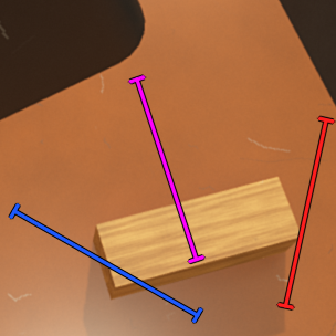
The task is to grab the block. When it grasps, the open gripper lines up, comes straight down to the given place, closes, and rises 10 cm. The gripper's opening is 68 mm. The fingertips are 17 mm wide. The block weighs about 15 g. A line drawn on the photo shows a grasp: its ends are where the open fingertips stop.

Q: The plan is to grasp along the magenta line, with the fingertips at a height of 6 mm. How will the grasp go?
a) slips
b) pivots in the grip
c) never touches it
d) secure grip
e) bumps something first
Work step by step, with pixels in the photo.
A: Open fingertips: (136, 79) and (196, 259)
Way in: a finger hits the block at (228, 243).
Answer: e
